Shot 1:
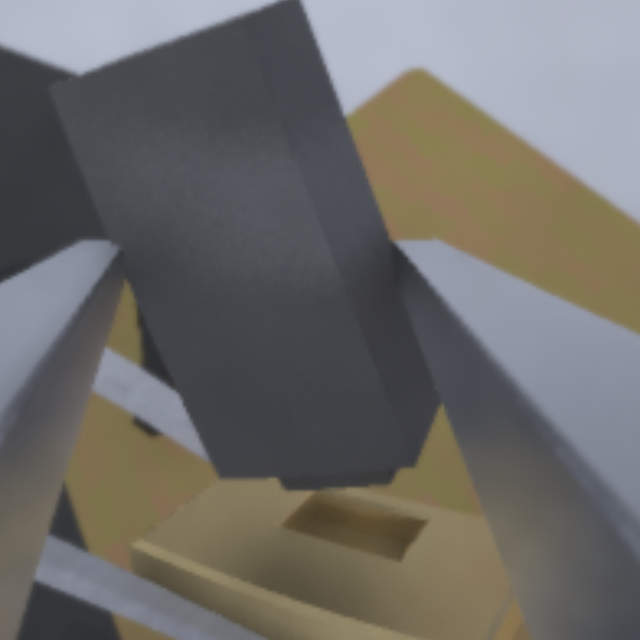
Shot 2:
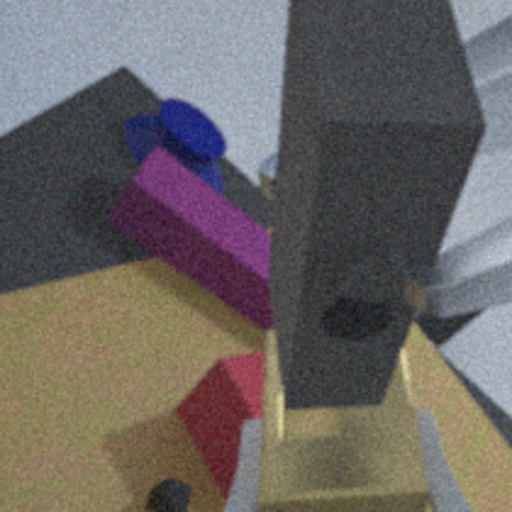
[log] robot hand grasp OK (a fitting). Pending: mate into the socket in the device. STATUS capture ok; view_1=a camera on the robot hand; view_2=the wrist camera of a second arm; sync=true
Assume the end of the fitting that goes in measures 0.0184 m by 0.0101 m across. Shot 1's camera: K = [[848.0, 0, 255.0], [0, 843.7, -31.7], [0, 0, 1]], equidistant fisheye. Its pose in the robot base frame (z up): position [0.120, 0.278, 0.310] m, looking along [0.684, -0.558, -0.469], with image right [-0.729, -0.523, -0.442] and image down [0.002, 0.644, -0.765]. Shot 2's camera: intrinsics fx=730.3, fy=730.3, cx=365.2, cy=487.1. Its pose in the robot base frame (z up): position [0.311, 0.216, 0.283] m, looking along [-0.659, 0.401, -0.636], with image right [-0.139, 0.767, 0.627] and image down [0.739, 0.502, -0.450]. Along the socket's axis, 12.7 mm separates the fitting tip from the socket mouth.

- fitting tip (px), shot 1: (348, 470)
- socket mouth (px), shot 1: (354, 521)
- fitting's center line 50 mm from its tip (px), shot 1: (232, 192)
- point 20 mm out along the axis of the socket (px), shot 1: (359, 424)
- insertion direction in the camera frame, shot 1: [0.00, 1.00, 0.00]
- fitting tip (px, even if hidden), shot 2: (319, 358)
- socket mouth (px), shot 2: (309, 403)
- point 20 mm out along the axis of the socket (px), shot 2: (302, 330)
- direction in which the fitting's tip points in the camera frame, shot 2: [-0.17, 0.40, 0.90]
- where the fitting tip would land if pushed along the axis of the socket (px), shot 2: (323, 403)
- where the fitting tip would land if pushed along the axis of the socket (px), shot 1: (344, 530)
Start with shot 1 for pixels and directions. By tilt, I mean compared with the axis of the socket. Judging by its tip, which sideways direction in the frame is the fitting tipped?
Right
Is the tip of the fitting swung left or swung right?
It's swung right.
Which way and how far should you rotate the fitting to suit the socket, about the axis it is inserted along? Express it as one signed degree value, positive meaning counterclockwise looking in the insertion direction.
-6°
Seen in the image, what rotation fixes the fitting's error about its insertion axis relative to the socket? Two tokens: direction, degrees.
clockwise 6
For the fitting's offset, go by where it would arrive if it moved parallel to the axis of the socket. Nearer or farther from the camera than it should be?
nearer
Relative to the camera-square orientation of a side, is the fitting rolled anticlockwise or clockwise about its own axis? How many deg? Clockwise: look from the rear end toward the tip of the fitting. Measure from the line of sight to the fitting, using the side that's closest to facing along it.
clockwise, 32°
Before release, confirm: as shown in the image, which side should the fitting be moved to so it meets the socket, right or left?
Right
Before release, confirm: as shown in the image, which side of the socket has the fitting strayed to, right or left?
Left
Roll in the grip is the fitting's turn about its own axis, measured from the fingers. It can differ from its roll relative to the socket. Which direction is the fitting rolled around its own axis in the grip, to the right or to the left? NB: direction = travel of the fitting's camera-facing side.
left
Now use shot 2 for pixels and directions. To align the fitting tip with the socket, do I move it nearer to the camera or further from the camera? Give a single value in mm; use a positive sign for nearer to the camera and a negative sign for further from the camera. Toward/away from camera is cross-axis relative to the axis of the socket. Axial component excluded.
-0.4
